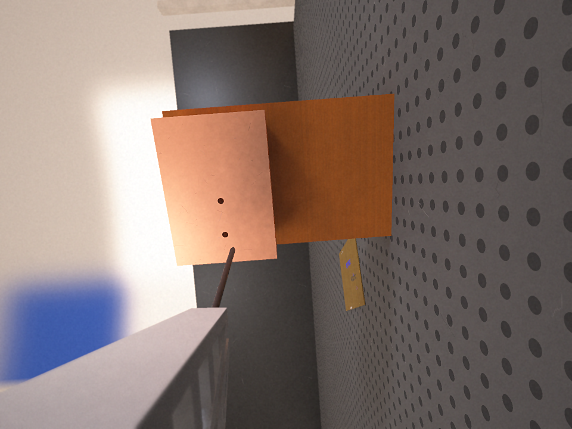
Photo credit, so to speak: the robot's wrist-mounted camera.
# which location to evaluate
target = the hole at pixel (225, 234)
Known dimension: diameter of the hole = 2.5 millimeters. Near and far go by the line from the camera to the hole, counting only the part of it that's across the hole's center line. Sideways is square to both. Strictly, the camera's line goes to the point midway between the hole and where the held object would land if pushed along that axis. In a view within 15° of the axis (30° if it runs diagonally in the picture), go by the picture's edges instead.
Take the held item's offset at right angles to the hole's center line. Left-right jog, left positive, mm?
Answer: 5 mm
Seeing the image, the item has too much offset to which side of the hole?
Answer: The right
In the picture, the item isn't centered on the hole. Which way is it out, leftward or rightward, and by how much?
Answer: Rightward, 5 mm
